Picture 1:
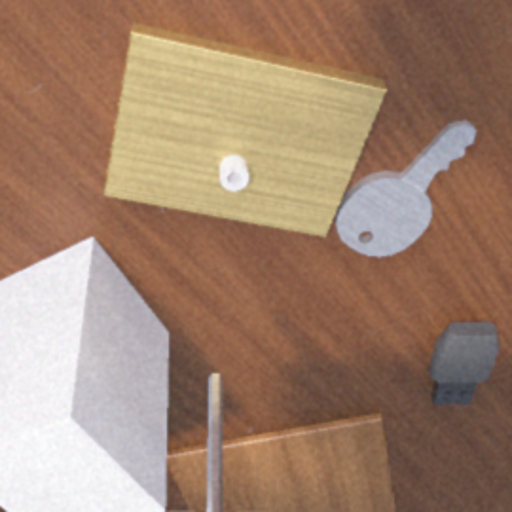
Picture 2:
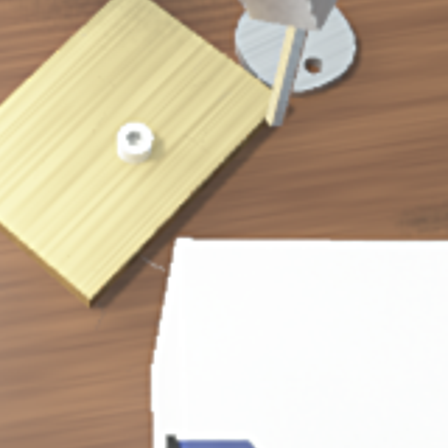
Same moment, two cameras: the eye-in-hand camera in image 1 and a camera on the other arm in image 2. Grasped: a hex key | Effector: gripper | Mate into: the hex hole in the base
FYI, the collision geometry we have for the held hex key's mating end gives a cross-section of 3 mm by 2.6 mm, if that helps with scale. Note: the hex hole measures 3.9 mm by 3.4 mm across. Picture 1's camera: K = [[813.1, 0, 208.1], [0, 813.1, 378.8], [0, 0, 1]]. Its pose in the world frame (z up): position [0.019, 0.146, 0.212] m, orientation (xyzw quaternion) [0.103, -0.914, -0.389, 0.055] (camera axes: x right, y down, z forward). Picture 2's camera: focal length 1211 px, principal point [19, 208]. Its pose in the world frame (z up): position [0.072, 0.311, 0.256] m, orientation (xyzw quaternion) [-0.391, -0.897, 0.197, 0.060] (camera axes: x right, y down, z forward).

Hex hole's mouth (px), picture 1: [234, 178]
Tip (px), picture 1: [215, 377]
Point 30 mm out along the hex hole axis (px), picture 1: [240, 257]
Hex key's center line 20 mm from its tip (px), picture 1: [215, 445]
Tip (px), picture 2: [275, 118]
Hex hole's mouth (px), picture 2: [134, 138]
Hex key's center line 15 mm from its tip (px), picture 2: [287, 71]
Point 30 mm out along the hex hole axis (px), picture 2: [142, 58]
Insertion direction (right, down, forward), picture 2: [0.05, 0.40, 0.91]
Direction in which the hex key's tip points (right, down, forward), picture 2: [0.08, 0.39, 0.92]
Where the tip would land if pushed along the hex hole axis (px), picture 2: [243, 219]
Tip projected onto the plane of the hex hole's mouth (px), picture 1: [211, 265]
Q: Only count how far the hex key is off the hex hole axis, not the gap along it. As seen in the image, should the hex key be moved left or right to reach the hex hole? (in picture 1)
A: Right
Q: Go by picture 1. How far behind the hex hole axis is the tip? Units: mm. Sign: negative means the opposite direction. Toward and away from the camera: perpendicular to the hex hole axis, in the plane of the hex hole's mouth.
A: 25.5
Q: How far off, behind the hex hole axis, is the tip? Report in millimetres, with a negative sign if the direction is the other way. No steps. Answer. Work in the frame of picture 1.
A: 25.5
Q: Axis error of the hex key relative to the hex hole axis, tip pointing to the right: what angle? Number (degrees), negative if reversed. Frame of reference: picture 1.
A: 2
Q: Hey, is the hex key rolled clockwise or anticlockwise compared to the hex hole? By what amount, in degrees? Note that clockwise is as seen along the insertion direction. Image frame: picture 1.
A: Can't tell exactly from this view: somewhere between 21° clockwise and 19° anticlockwise. I'd look again from closer, or from another side.
